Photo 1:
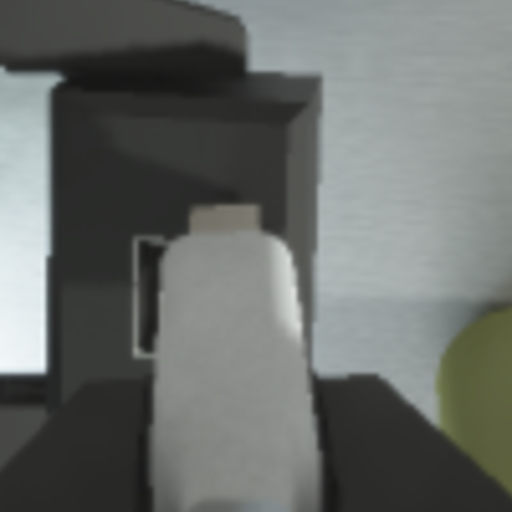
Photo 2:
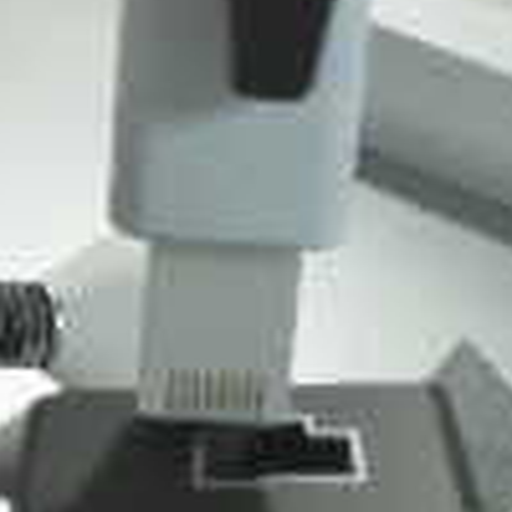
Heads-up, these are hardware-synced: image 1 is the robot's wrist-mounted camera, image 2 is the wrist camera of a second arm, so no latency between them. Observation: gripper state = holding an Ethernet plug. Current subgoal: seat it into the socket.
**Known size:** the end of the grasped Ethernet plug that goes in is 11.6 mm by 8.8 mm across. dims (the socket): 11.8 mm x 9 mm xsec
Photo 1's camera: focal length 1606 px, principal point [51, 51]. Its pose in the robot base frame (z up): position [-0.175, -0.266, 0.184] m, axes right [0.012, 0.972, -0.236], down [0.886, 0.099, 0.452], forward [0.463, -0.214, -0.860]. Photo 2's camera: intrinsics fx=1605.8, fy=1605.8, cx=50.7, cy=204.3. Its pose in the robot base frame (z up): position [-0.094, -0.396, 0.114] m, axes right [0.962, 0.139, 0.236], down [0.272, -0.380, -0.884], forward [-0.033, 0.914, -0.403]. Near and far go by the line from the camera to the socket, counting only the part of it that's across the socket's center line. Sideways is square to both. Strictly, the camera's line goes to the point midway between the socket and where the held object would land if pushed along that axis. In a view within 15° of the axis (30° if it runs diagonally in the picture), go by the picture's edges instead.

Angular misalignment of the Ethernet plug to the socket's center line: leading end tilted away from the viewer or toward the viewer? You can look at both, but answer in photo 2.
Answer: toward
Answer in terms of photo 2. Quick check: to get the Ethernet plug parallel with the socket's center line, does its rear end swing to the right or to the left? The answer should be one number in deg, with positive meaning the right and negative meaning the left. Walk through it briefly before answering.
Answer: Leading end at [210, 406]
20 mm back along its center line: [229, 165]
If it were straight, that would be at [199, 175]
The difference has a component of 30.3 px to the right
At about 13.11 px/mm, that's 30.3 / 13.11 = 2.3 mm
Its rear end leans asin(2.3 / 20) = 7° that way, so its leading end points to the left
Answer: -7
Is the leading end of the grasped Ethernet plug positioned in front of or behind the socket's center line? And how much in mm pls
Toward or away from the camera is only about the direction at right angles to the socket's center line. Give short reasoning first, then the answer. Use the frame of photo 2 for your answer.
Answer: Photo 2: leading end at [210, 406], socket at [277, 456]
Photo 1: leading end at [226, 258], socket at [169, 299]
Let g be the gap along the axis, d the offset away from photo 2's camera, and s the offset to the right in photo 2
s ≈ -5.1 mm
In photo 2 it looks 4.0 mm out along the axis: 0.86 g + 0.52 d + 0.01 s = 4.0
In photo 1 it looks 3.2 mm across the axis (right is positive): 0.91 d + 0.42 s = 3.2
Solving: g = 1.2 mm, d = 5.9 mm
Answer: 5.9 mm behind
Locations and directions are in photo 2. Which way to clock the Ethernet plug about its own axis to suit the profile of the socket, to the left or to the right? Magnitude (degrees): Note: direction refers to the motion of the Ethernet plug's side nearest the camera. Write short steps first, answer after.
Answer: Across its leading end, its midline runs from [138, 402] to [282, 410]
Matched to the socket, that would run from [138, 400] to [282, 412]
So it's rolled about 3° to the right
Answer: 3° left
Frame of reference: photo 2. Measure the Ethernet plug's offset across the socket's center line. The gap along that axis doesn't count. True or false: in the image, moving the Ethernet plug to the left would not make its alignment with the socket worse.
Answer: False
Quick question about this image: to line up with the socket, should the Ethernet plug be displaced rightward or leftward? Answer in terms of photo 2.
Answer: It should be displaced rightward.
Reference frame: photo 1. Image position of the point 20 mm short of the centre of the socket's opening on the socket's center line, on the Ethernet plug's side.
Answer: [134, 364]
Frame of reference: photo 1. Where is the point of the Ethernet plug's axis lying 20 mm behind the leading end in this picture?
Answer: [230, 347]
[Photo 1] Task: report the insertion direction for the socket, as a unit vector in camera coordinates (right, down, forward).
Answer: [0.23, -0.15, 0.96]
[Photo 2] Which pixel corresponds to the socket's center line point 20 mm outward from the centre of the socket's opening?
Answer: [270, 217]
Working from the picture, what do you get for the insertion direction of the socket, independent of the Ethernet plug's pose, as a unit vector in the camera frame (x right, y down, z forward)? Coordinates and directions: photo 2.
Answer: [0.08, 0.92, 0.37]
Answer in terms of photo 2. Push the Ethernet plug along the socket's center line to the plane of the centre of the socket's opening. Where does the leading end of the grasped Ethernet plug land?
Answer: [211, 420]
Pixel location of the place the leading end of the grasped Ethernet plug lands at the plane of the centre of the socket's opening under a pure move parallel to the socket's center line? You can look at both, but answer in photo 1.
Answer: [227, 255]
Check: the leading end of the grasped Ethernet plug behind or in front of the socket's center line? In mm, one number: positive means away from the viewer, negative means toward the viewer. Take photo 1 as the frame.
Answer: -7.0
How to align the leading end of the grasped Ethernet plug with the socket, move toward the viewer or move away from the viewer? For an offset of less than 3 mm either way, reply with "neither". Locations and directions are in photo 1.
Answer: away
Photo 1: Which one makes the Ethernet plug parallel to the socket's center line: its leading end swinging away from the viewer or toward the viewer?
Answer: away
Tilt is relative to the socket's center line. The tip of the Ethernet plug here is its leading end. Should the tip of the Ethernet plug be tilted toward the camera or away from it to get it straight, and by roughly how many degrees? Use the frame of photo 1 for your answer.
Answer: Away from the camera, 3°
